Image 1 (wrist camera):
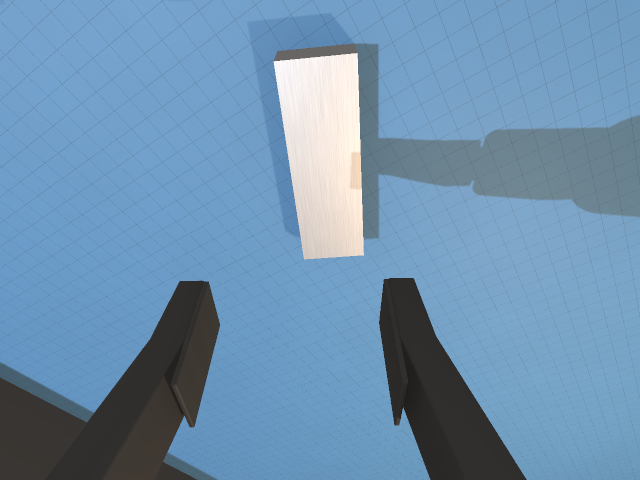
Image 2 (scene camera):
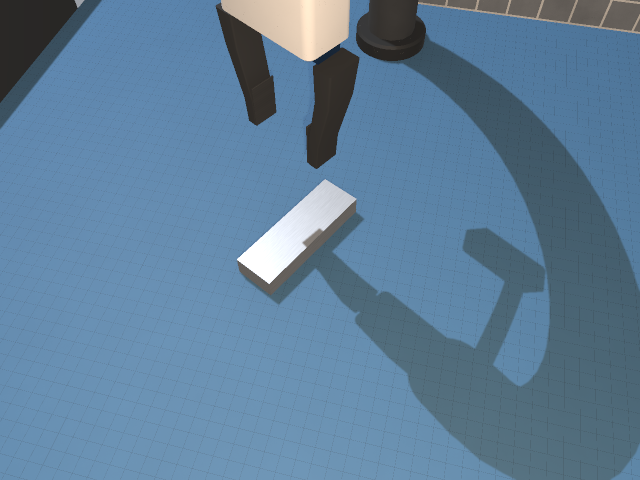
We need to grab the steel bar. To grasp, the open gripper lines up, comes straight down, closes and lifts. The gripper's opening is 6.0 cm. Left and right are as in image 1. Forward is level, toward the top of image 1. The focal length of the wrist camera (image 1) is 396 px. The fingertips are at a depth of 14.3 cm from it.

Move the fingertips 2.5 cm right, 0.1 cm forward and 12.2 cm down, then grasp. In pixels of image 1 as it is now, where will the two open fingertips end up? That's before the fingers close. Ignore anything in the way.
(297, 152) and (397, 150)

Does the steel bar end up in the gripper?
No.

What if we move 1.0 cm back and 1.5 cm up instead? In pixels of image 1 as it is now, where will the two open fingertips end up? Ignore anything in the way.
(211, 355) and (383, 352)

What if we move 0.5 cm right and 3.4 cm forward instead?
(214, 227) and (409, 224)
